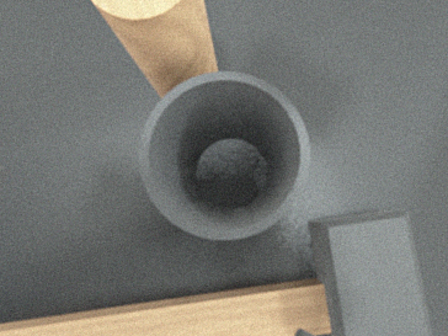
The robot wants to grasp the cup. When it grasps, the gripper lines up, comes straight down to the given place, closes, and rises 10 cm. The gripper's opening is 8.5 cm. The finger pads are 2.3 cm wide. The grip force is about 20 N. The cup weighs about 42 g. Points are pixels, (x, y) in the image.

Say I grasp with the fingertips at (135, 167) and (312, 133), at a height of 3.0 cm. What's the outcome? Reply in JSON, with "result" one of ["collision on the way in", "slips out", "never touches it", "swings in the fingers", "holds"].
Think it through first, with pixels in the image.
Way in: clear.
The fingers overlap it by 4.2 cm from their tips.
Width at the pads: 6.3 cm
Once gripped, the pads press on it head-on.
Weight: about 42 g
Center of mass: (229, 166), 0.9 cm horizontally from the middle of where it's gripped
The pads can hold that.
Answer: {"result": "holds"}
